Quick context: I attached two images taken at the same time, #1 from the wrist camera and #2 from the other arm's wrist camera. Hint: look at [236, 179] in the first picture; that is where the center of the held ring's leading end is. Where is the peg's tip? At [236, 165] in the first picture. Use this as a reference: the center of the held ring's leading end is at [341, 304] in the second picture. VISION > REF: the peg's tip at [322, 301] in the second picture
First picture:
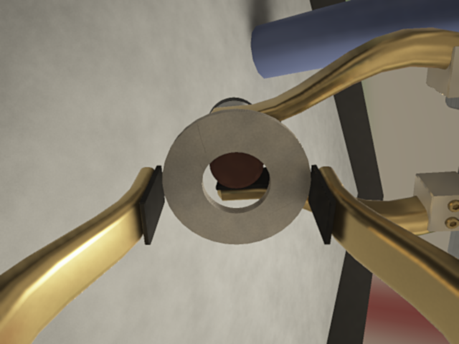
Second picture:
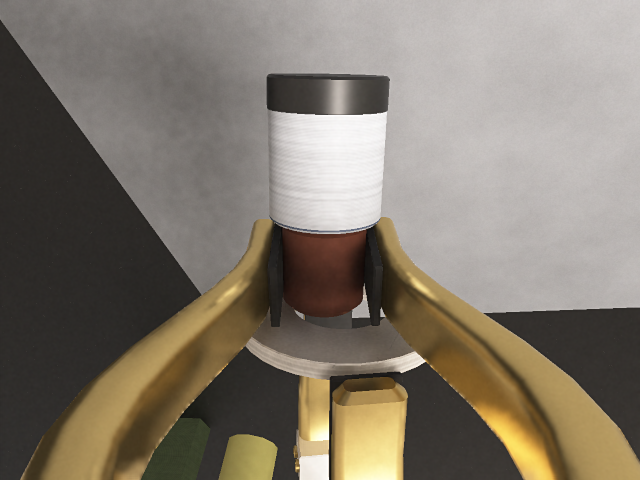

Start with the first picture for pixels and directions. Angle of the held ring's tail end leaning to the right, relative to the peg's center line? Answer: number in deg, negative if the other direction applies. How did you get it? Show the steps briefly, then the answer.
Leading end at [236, 179]
10 mm back along its center line: [236, 190]
If it were straight, that would be at [236, 190]
The difference has a component of 0.4 px to the left
At about 2.68 px/mm, that's 0.4 / 2.68 = 0.1 mm
Its tail end leans asin(0.1 / 10) = 1° that way, so its leading end points to the right
Final answer: -1
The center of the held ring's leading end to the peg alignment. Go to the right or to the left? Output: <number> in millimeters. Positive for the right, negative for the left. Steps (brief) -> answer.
Leading end at [236, 179], peg at [236, 165]
Gap along the axis ≈ 1.1 mm
Pushed straight on, it lands at [236, 177]
Its miss has a component of 1.3 px to the left
Scale that way ≈ 2.51 px/mm
Offset = 1.3 / 2.51 = 0.5 mm
Final answer: 0.5
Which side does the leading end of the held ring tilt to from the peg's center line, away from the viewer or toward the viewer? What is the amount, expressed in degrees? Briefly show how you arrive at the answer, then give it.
If it were straight, the held ring would be seen about 25° from end-on
It's seen about 26° from end-on
Its tail end leans 26 - 25 = 1° away from the viewer, so its leading end points toward the viewer
Final answer: 1 degree toward
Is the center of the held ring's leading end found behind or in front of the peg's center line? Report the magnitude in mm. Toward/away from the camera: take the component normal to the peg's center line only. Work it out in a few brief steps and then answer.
The first picture: leading end at [236, 179], peg at [236, 165]
The second picture: leading end at [341, 304], peg at [322, 301]
Let g be the gap along the axis, d the offset away from the first picture's camera, and s the offset to the right in the first picture
s ≈ -0.5 mm
In the first picture it looks 5.2 mm out along the axis: 0.39 g + 0.92 d = 5.2
In the second picture it looks 0.5 mm out along the axis: 0.9 g - 0.04 d + 0.44 s = 0.5
Solving: g = 1.0 mm, d = 5.2 mm
Final answer: 5.2 mm behind
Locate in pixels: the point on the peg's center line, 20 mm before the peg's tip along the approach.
[238, 188]
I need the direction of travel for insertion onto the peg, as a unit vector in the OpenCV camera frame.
[-0.01, -0.41, 0.91]
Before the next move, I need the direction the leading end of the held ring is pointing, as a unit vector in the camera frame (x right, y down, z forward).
[0.01, -0.43, 0.90]
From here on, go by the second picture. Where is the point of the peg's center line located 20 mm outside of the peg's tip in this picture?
[321, 364]
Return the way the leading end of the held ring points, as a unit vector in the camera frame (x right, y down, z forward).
[0.00, -0.94, -0.35]
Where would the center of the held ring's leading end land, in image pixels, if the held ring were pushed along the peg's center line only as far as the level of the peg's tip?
[341, 300]
